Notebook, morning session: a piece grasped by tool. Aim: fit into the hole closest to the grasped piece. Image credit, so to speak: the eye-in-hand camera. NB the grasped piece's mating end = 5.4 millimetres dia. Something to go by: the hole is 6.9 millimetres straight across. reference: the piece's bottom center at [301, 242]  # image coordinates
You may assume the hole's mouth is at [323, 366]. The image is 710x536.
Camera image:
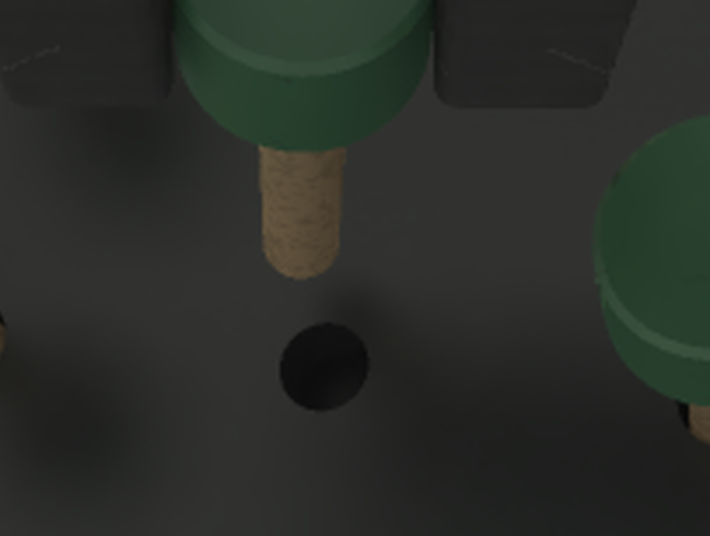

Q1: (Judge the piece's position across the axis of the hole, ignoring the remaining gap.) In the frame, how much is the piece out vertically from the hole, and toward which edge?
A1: 7 mm, toward the top edge
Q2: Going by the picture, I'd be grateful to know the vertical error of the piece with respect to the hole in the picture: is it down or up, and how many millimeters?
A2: Up, 7 mm
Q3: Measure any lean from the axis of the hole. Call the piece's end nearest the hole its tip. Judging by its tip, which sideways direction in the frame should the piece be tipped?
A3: Right
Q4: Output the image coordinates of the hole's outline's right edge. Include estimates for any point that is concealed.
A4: [368, 363]
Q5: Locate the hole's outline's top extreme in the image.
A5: [323, 323]
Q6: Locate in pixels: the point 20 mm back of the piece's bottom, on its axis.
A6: [302, 106]
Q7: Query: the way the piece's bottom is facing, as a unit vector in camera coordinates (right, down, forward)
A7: [0.01, 0.16, 0.99]
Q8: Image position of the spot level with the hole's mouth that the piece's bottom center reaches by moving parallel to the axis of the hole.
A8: [325, 282]
